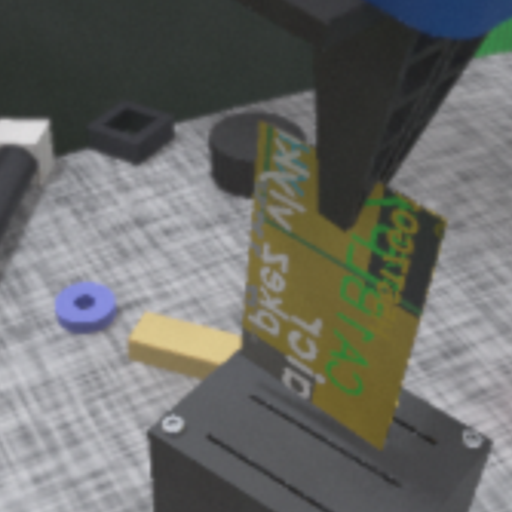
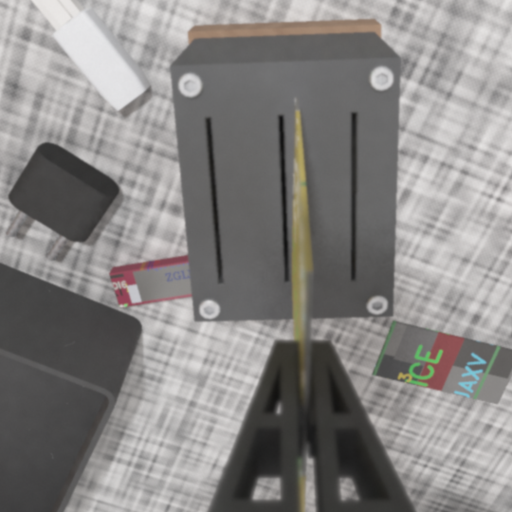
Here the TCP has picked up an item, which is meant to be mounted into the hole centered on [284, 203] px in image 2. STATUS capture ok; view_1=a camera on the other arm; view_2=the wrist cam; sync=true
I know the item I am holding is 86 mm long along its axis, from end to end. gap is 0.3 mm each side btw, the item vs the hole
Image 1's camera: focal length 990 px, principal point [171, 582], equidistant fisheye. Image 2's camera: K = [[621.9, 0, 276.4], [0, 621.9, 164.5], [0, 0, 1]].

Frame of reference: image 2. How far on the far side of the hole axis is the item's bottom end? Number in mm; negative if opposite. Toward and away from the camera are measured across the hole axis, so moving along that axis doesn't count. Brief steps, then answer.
Image 2: tip at [294, 188], hole at [284, 203]
Image 1: tip at [309, 400], hole at [323, 438]
Let g be the gap along the axis, d the offset away from image 2's camera, and s the offset to the right in image 2
s ≈ 3.3 mm
In image 2 it looks -4.2 mm out along the axis: 0.4 g + 0.92 d - 0.02 s = -4.2
In image 1 it looks 10.7 mm out along the axis: 0.65 g - 0.37 d + 0.66 s = 10.7
Solving: g = 8.5 mm, d = -8.2 mm
Final answer: -8.2
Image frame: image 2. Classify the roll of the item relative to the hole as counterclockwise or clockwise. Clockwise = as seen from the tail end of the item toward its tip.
Clockwise
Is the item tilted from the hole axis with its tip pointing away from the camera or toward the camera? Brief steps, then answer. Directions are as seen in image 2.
If it were straight, the item would be seen about 22° from end-on
It's seen about 25° from end-on
Its tail end leans 25 - 22 = 3° away from the camera, so its tip points toward the camera
Final answer: Toward
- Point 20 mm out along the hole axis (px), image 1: [329, 393]
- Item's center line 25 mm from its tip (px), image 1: [320, 342]
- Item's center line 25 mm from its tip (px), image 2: [296, 231]
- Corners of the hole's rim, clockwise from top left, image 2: [278, 118], [283, 118], [289, 280], [284, 280]
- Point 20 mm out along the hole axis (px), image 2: [284, 232]
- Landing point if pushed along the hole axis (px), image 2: [294, 177]
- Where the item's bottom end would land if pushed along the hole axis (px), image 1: [307, 419]
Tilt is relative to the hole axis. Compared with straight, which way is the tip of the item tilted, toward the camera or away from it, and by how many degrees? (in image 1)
Away from the camera, 2°
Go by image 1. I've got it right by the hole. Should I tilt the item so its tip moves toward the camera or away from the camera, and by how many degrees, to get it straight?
Tip toward the camera, 2°
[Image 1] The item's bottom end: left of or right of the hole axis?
Left
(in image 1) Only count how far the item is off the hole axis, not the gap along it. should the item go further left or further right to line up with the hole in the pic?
further right
